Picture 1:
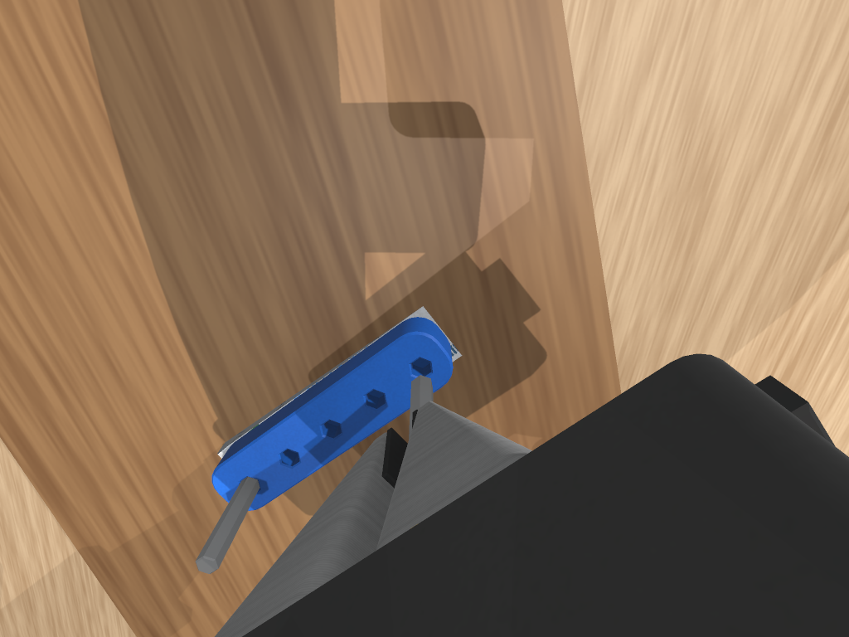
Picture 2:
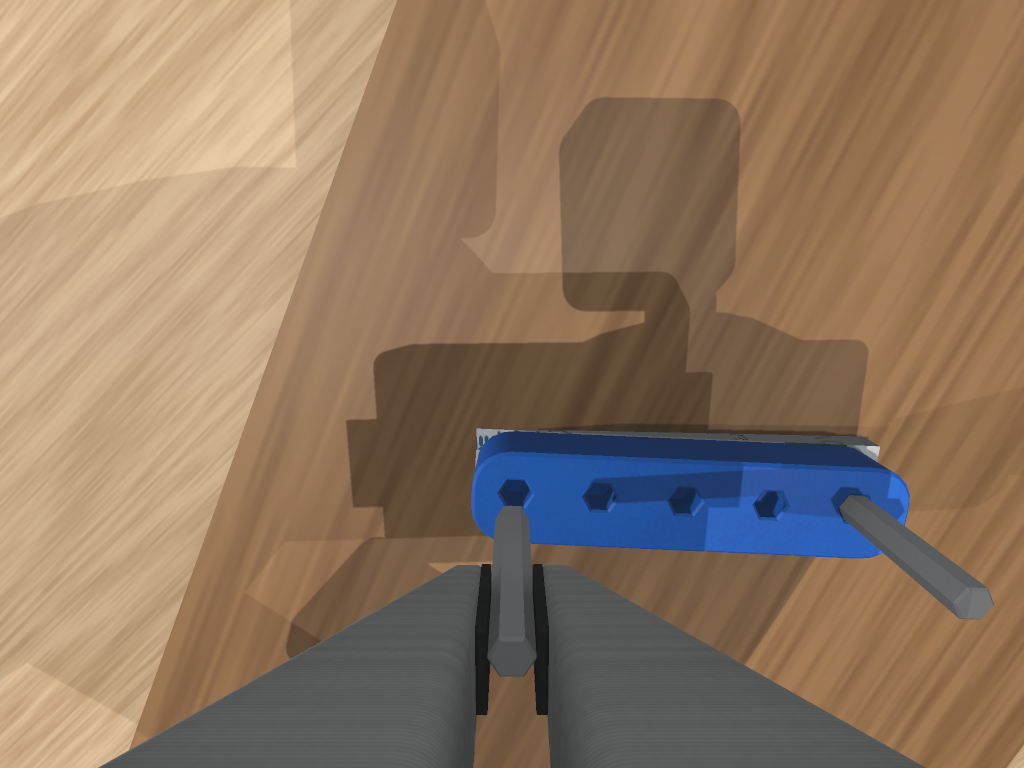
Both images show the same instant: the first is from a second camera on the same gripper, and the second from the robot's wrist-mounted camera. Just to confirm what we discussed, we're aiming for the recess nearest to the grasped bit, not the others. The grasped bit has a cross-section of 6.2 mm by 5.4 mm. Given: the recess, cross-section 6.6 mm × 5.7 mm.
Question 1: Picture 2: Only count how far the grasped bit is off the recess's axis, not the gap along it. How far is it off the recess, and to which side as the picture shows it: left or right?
1 mm to the left
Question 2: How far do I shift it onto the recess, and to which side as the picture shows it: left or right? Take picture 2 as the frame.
1 mm to the right
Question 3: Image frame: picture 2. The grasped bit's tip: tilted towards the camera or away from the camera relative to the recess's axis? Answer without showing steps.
Away
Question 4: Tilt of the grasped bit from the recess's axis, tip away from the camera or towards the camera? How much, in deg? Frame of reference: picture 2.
Away, 2.5°
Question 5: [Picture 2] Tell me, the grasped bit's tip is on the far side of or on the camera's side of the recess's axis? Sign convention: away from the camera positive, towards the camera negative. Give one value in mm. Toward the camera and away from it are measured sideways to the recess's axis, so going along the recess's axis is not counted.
0
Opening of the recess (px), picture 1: (420, 368)
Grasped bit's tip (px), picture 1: (422, 384)
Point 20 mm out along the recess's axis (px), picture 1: (419, 402)
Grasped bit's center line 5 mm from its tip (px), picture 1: (422, 393)
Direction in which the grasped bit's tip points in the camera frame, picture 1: [0.00, -0.37, 0.93]
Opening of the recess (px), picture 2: (516, 494)
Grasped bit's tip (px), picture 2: (511, 518)
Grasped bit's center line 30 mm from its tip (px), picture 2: (511, 612)
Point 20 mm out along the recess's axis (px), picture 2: (514, 543)
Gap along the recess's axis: 11 mm
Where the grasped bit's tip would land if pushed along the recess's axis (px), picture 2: (512, 493)
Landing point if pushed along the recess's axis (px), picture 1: (422, 367)
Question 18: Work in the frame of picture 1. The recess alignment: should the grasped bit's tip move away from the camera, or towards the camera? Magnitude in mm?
0 mm
